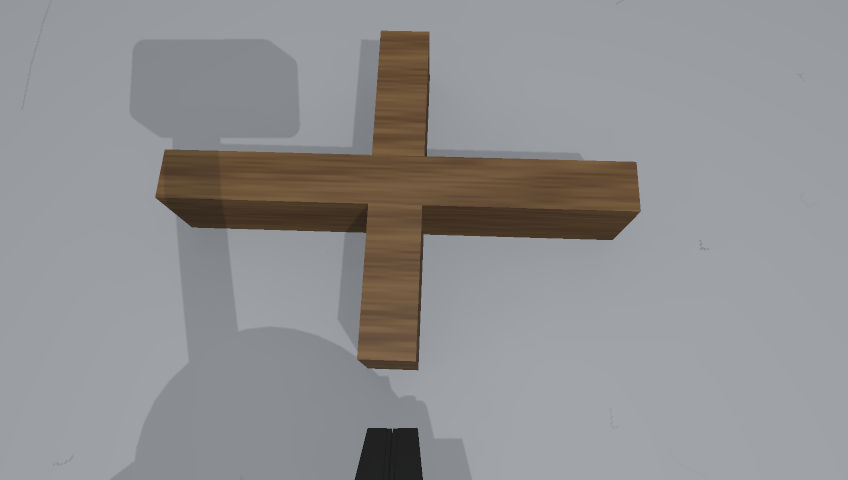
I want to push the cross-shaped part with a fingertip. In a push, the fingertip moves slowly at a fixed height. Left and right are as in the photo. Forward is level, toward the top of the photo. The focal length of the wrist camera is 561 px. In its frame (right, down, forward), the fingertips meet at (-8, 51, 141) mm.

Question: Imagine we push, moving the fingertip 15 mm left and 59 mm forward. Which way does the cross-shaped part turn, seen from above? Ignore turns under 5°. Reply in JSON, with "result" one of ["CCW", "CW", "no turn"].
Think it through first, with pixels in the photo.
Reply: The push goes from (393, 444) to (343, 222).
In the photo, it goes mostly up.
The center of mass is at (399, 196). Projected to the push's height, it's at (397, 185).
The push's line passes left of the center of mass.
Pushing up, left of the center of mass, turns it clockwise.
Answer: {"result": "CW"}
